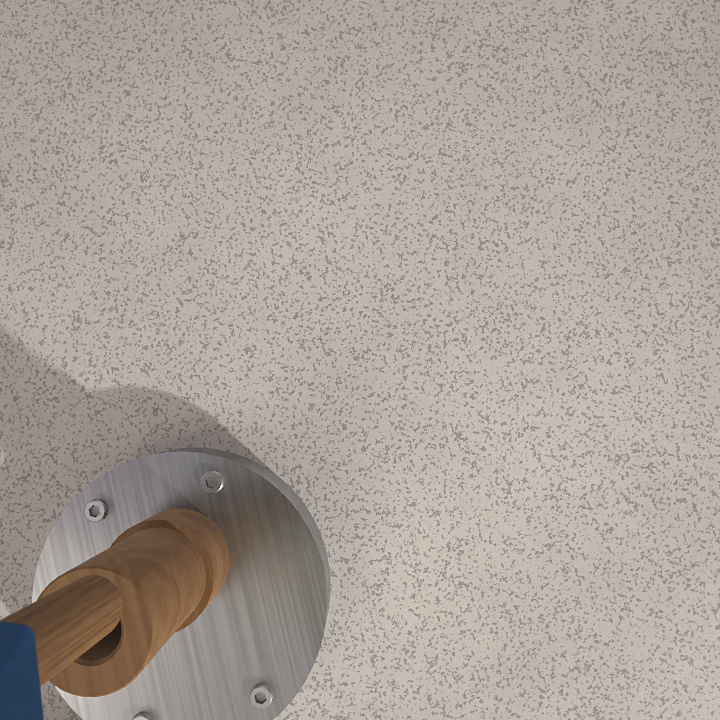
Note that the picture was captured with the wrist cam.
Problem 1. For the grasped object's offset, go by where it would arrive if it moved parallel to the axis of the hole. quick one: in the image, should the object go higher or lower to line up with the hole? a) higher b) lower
b
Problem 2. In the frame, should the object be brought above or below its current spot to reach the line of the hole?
Below
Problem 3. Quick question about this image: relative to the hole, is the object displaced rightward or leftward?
It's displaced rightward.
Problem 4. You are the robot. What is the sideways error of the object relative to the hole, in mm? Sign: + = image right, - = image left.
+4.5 mm
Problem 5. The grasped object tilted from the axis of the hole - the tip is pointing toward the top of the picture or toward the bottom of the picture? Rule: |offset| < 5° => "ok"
ok
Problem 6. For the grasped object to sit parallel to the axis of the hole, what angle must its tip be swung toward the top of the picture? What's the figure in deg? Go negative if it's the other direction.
2
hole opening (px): (90, 631)
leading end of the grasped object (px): (92, 607)
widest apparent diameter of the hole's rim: 61 px
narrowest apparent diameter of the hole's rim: 58 px
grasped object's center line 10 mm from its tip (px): (65, 624)
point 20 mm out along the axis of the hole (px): (37, 675)
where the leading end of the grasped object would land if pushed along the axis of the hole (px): (113, 591)
